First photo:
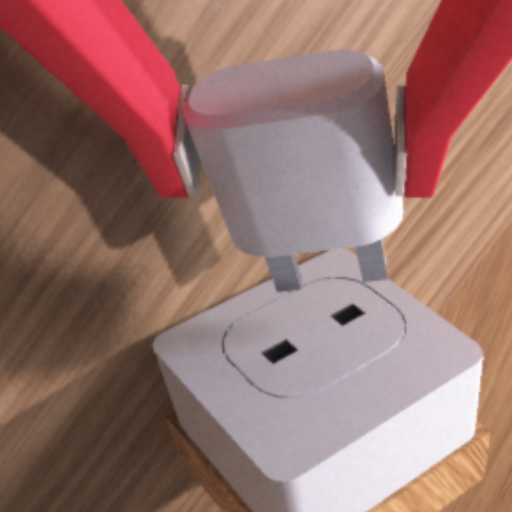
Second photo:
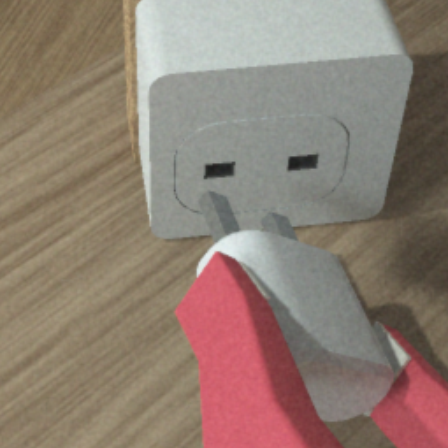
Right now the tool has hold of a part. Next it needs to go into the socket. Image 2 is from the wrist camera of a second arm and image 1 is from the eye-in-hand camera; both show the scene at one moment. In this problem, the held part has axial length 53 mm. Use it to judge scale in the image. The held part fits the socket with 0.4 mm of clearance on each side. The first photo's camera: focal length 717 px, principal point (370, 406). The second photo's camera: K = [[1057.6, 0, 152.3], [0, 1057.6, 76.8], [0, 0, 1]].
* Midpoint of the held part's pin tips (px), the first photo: (332, 281)
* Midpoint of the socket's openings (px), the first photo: (314, 332)
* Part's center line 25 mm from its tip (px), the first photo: (311, 200)
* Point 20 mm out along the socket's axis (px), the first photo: (306, 270)
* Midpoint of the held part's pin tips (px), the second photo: (243, 207)
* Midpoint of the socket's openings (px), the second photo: (261, 166)
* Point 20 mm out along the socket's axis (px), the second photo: (276, 226)
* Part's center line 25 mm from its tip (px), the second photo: (277, 287)
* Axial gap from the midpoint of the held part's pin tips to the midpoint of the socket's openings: 13.0 mm
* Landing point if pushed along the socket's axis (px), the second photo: (234, 169)
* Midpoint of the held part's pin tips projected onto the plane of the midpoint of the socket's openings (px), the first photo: (336, 320)
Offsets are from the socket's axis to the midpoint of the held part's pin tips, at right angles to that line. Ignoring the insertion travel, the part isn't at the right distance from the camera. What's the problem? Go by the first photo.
It's too far from the camera.
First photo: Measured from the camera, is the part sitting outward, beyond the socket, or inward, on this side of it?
Outward
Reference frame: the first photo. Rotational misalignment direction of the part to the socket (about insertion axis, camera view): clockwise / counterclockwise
clockwise
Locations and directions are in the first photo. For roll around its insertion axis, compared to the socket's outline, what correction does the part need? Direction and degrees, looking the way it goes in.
Counterclockwise 39°
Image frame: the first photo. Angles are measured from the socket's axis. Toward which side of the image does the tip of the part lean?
Right
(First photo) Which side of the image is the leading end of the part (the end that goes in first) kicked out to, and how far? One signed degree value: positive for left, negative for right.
-7°
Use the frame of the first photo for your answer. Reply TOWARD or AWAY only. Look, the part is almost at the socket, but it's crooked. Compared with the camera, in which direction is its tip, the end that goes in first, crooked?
AWAY
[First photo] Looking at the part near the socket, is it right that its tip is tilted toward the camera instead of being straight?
No
